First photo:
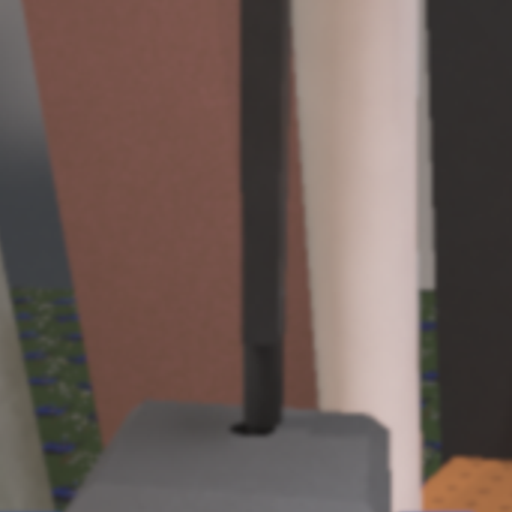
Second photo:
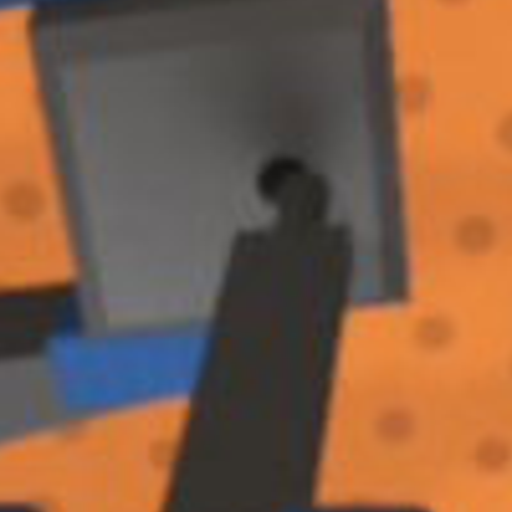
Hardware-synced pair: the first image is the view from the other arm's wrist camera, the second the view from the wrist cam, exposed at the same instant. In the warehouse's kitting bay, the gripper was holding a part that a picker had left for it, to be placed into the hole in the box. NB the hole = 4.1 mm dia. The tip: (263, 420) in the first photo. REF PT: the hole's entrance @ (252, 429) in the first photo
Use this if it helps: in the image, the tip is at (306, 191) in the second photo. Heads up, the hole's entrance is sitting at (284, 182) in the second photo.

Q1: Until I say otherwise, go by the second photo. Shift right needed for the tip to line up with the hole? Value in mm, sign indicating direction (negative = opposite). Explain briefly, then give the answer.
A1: Tip at (306, 191), hole at (284, 182)
Gap along the axis ≈ 0.4 mm
Pushed straight in, it lands at (306, 189)
Its miss has a component of 21.6 px right
Scale that way ≈ 13.58 px/mm
Offset = 21.6 / 13.58 = 1.6 mm
Final answer: -1.6
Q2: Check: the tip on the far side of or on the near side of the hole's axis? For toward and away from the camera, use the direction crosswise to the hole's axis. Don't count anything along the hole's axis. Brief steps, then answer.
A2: The second photo: tip at (306, 191), hole at (284, 182)
The first photo: tip at (263, 420), hole at (252, 429)
Let g be the gap along the axis, d the offset away from the second photo's camera, and s the offset to the right in the second photo
s ≈ 1.6 mm
In the second photo it looks 0.8 mm out along the axis: 0.43 g + 0.9 d - 0.01 s = 0.8
In the first photo it looks 0.8 mm out along the axis: 0.95 g - 0.05 d + 0.32 s = 0.8
Solving: g = 0.3 mm, d = 0.7 mm
Final answer: Far side
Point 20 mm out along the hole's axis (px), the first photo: (261, 188)
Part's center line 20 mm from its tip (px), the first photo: (265, 187)
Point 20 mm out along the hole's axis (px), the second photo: (291, 318)
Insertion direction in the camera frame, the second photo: [0.02, -0.64, 0.77]
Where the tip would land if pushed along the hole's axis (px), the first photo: (263, 424)
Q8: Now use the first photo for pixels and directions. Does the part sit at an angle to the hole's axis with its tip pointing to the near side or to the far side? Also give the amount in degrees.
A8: 7° to the far side
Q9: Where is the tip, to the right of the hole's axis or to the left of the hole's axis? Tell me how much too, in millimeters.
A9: 0.9 mm right
